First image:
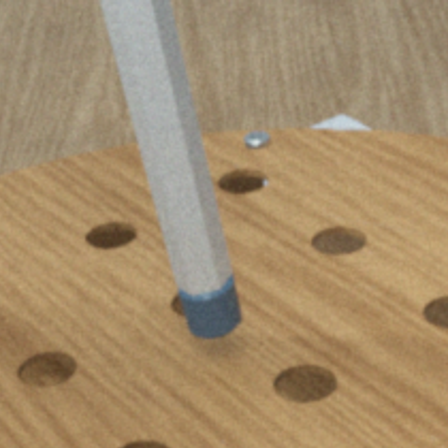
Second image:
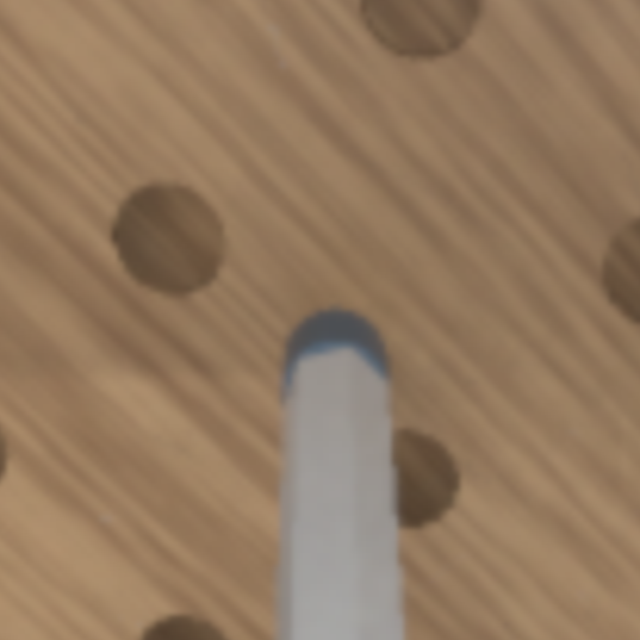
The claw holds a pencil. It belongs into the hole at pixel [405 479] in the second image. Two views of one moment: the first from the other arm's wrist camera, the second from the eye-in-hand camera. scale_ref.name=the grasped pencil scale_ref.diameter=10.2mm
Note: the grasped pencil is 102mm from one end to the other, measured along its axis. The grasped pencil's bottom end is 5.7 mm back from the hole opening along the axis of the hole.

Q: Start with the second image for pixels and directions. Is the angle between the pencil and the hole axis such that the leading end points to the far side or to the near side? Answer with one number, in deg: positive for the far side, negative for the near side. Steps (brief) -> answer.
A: If it were straight, the pencil would be seen about 25° from end-on
It's seen about 22° from end-on
Its back end leans 25 - 22 = 3° to the near side, so its leading end points to the far side
Final answer: +3
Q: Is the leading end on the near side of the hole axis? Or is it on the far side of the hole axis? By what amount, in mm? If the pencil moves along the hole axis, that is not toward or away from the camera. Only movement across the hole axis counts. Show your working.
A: The second image: leading end at [335, 355], hole at [405, 479]
The first image: leading end at [216, 325], hole at [199, 302]
Let g be the gap along the axis, d the offset away from the second image's camera, and s the offset to the right in the second image
s ≈ -10.2 mm
In the second image it looks -10.2 mm out along the axis: 0.46 g + 0.89 d + 0.04 s = -10.2
In the first image it looks -4.5 mm out along the axis: 0.84 g + 0.48 d + 0.25 s = -4.5
Solving: g = 5.6 mm, d = -13.9 mm
Final answer: Near side, 13.9 mm
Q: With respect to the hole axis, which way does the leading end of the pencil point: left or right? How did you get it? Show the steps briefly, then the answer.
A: Leading end at [335, 355]
50 mm back along its center line: [338, 597]
If it were straight, that would be at [253, 612]
The difference has a component of 78.4 px right
At about 12.53 px/mm, that's 78.4 / 12.53 = 6.3 mm
Its back end leans asin(6.3 / 50) = 7° that way, so its leading end points left
Final answer: Left
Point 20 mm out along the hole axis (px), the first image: [191, 210]
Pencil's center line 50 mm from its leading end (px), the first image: [150, 64]
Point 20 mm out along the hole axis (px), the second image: [383, 573]
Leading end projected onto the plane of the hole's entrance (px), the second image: [342, 331]
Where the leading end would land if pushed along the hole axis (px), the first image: [218, 351]
